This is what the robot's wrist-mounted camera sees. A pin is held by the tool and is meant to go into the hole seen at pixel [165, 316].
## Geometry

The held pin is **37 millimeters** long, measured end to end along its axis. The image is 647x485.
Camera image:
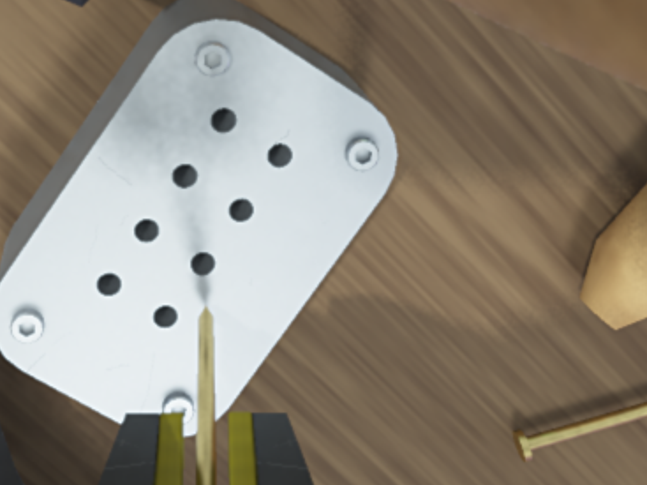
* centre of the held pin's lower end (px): (206, 306)

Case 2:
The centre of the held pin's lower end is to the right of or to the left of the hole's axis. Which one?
right

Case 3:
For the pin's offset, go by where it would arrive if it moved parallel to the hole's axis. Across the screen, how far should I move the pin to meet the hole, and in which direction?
5.0 mm to the left

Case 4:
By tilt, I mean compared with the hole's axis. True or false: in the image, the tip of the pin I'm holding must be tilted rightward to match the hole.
False

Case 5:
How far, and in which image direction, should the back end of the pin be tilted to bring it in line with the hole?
5.5° to the right

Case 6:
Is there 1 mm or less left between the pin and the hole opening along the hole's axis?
yes
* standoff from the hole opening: 0.2 mm
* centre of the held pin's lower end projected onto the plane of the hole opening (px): (205, 305)

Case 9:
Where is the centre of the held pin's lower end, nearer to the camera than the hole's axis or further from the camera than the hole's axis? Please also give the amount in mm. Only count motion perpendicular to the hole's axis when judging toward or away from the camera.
0.5 mm nearer
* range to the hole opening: 12.5 cm
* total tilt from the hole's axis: 5.5°
